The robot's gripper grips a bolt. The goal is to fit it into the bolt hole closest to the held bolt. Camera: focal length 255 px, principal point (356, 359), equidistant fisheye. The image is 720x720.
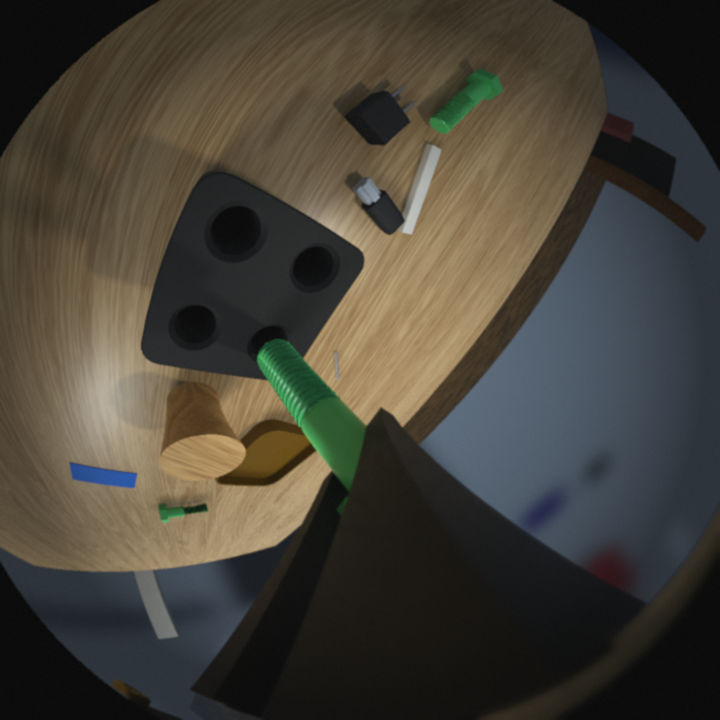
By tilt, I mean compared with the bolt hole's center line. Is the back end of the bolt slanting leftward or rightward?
It slants rightward.
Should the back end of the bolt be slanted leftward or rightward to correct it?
It should be slanted leftward.
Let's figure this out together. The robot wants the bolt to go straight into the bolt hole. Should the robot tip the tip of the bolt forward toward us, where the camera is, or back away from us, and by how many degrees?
Forward toward us, 6 degrees.
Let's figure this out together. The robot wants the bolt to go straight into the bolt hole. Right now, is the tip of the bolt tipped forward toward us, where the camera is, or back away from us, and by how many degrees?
Back away from us, 6 degrees.
